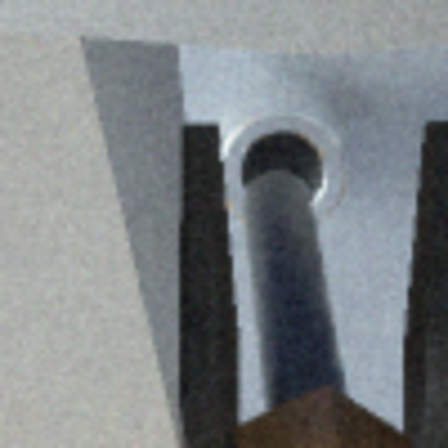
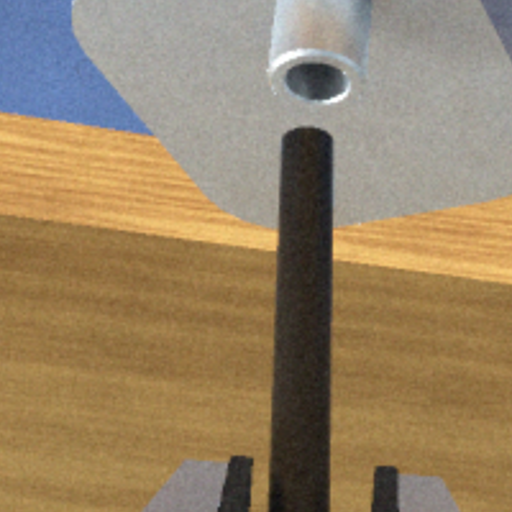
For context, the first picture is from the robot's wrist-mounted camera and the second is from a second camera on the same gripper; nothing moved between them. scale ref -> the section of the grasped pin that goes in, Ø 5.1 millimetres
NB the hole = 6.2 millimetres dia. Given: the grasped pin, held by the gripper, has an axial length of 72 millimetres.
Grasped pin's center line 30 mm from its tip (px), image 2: [300, 430]
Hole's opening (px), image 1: [282, 174]
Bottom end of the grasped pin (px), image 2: [307, 142]
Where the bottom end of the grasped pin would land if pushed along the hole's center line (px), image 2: [313, 83]

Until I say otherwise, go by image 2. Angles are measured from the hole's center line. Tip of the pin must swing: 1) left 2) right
2

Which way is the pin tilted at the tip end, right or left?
Left
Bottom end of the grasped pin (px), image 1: [276, 204]
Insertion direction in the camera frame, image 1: [0.02, -0.46, 0.89]
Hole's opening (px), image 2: [316, 83]
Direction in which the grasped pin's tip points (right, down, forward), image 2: [-0.02, -0.80, 0.61]
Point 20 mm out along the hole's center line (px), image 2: [299, 257]
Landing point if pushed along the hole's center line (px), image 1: [278, 174]
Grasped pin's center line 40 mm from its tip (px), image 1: [308, 415]
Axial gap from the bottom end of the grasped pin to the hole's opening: 7 mm
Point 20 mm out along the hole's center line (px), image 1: [278, 265]
